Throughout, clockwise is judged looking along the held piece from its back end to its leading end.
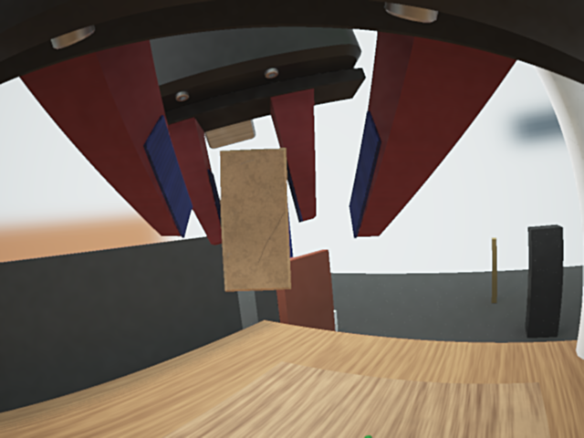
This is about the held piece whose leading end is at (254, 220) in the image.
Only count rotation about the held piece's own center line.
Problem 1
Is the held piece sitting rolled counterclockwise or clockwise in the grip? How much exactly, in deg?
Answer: counterclockwise, 13°

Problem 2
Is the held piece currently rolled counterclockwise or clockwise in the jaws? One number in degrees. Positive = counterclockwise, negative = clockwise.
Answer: 13
